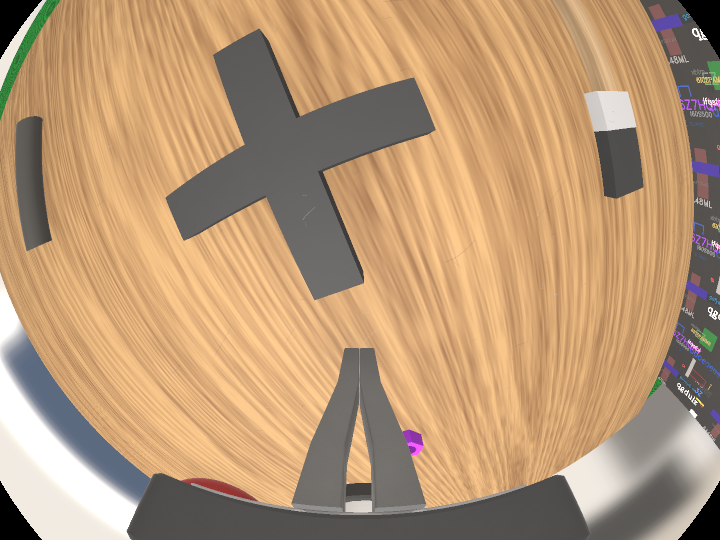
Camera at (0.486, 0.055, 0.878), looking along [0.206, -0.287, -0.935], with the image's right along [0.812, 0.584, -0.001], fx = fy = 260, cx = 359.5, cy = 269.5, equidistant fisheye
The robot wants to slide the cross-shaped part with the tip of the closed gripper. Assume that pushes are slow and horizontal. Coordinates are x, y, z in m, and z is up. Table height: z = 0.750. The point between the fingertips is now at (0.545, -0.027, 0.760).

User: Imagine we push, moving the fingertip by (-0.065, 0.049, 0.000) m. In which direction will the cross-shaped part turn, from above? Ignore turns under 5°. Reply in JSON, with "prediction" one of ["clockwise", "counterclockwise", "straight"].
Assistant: {"prediction": "straight"}

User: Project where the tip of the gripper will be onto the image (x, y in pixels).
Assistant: (306, 228)
